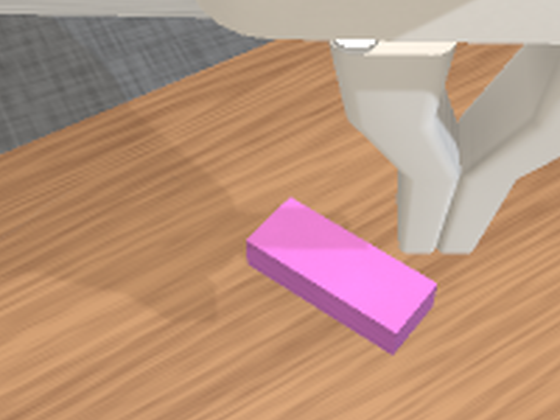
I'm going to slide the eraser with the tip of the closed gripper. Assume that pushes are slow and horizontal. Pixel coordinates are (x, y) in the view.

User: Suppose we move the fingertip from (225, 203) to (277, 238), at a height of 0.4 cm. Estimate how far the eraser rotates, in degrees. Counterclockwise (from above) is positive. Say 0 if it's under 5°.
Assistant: 0
